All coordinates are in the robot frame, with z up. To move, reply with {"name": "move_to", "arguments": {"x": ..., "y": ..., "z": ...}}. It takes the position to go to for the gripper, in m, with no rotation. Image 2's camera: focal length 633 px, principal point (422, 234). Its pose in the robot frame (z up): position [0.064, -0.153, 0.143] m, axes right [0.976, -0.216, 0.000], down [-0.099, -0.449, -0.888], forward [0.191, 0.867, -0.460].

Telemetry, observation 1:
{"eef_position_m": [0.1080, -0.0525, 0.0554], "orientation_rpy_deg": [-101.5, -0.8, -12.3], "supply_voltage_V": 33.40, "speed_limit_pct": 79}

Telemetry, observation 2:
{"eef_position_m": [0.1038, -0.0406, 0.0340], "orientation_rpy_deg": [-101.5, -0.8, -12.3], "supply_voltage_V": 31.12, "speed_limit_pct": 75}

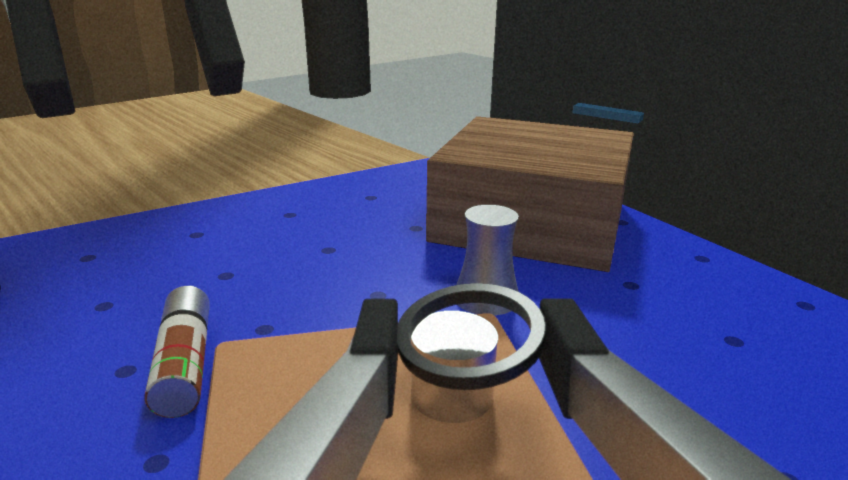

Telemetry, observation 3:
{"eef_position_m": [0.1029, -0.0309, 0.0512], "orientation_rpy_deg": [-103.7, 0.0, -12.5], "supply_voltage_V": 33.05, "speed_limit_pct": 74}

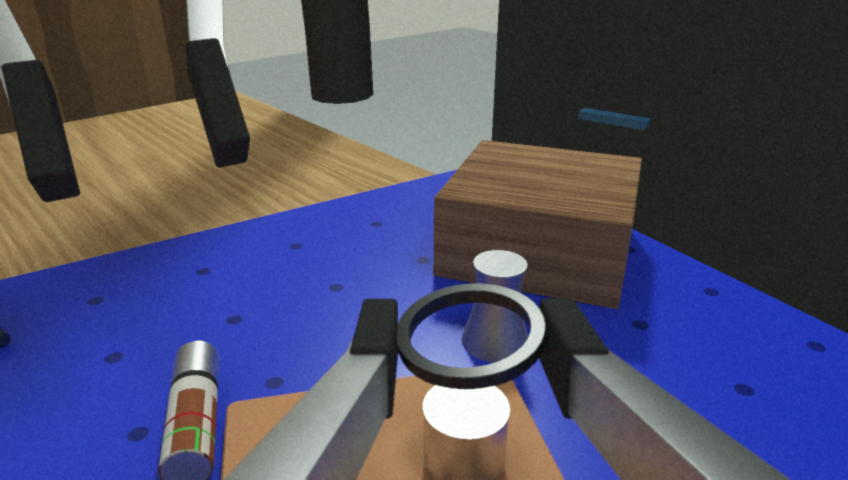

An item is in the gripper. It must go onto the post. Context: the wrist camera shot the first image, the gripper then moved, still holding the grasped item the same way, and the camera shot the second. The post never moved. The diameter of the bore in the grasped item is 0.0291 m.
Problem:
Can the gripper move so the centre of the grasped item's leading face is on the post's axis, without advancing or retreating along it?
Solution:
{"name": "move_to", "arguments": {"x": 0.1039, "y": -0.0264, "z": 0.0512}}
